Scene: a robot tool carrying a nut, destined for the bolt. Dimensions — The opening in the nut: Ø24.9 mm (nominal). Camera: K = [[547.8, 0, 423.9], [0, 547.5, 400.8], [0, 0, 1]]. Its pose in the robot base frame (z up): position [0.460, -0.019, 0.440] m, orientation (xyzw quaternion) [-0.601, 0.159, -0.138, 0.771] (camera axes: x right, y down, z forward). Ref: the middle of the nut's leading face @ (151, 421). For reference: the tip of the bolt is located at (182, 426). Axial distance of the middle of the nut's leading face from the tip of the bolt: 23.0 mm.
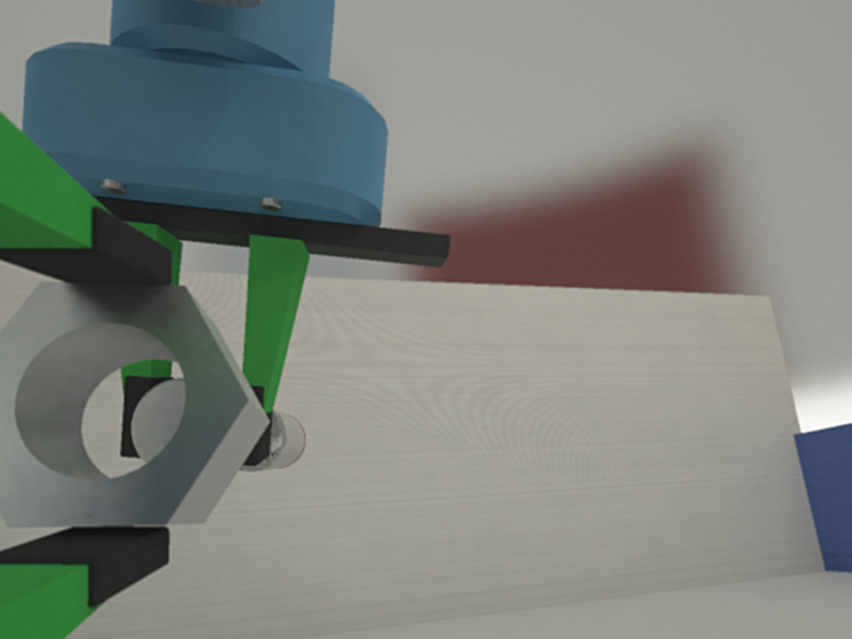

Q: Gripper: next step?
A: Tilt the nut's tail end 6.5° down in the image, pivoting on its leading end. Shift the nut 1.7 mm away from the camera. Then guide it straight on.
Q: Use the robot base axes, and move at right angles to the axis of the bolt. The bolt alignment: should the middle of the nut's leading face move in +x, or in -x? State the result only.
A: -x
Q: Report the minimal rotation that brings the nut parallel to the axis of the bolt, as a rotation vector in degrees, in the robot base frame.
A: [6, -2, -1]
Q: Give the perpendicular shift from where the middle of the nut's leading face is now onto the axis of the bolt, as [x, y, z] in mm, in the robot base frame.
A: [-1.6, 0.5, 0.3]
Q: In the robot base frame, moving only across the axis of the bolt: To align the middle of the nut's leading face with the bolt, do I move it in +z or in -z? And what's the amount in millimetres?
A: +z, 0.3 mm
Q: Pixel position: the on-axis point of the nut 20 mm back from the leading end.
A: (102, 399)
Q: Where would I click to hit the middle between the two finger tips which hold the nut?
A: (122, 406)
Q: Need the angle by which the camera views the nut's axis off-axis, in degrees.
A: 22.3°
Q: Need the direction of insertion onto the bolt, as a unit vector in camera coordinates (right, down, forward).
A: [-0.10, 0.09, 0.99]
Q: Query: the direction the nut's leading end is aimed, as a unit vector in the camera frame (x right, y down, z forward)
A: [-0.11, 0.21, 0.97]
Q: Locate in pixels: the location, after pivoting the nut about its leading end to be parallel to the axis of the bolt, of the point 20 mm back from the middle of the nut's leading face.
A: (100, 414)
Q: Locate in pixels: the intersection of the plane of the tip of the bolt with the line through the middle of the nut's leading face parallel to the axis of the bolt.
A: (189, 427)
